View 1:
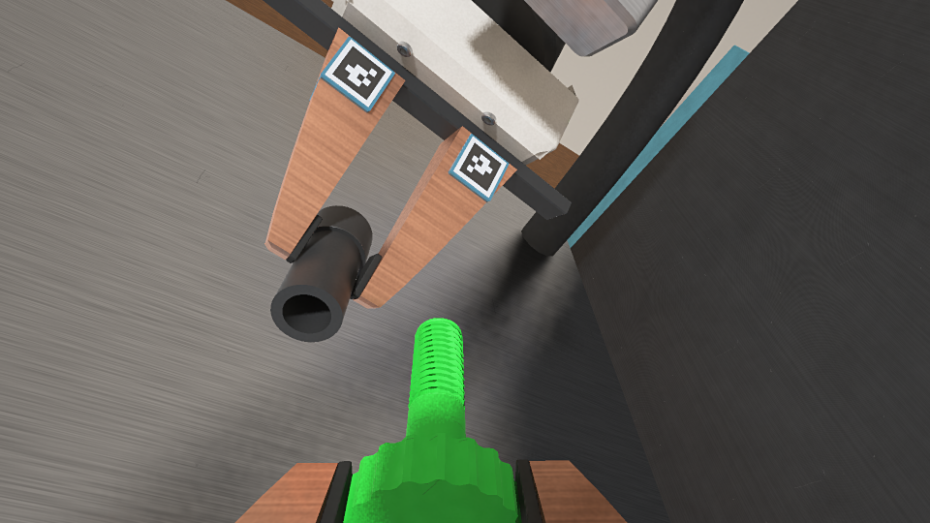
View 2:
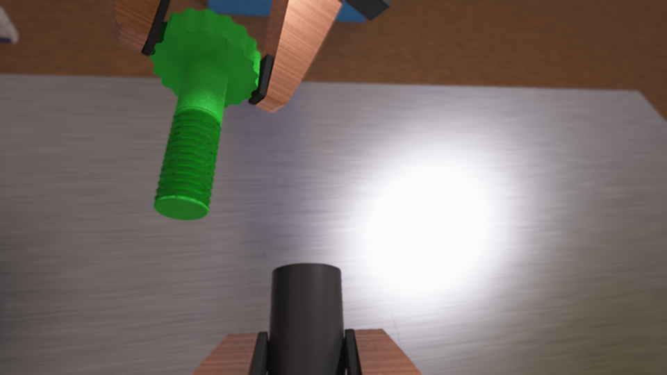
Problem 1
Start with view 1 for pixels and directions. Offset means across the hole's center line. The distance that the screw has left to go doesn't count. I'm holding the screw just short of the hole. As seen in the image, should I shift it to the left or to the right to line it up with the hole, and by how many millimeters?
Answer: To the left, 33.9 mm
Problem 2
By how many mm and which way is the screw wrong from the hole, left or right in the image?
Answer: 33.9 mm right
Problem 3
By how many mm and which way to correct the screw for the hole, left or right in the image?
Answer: 33.9 mm left
